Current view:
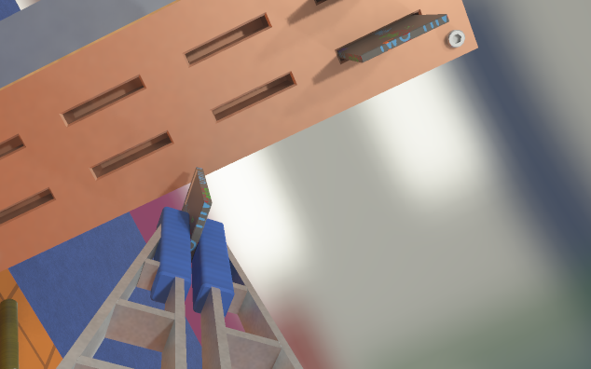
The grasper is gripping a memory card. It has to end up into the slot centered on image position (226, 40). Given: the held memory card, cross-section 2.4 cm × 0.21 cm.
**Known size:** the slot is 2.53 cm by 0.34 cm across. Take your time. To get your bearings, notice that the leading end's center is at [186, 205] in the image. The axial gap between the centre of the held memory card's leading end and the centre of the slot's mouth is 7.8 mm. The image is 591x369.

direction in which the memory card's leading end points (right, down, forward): [-0.06, -0.26, 0.96]
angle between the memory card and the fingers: 6°
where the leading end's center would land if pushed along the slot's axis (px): [186, 197]
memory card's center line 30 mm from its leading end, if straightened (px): [187, 242]
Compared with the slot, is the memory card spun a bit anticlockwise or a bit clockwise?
anticlockwise
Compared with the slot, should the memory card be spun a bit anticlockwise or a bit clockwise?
clockwise
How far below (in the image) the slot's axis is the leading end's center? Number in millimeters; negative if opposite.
47.1
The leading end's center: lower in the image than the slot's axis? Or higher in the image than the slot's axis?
lower
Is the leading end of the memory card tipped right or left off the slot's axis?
left
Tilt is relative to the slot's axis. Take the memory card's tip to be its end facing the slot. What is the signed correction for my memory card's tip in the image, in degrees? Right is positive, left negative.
2°
